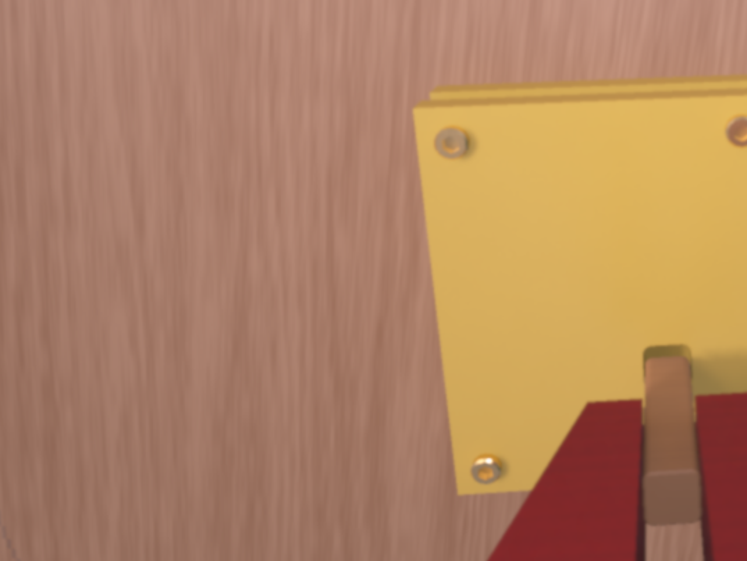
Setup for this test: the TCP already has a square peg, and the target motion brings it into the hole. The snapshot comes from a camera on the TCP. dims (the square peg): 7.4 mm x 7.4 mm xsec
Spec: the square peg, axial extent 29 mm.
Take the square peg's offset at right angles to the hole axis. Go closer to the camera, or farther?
Closer.

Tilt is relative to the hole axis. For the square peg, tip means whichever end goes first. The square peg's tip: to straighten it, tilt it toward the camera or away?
Toward, by 8°.
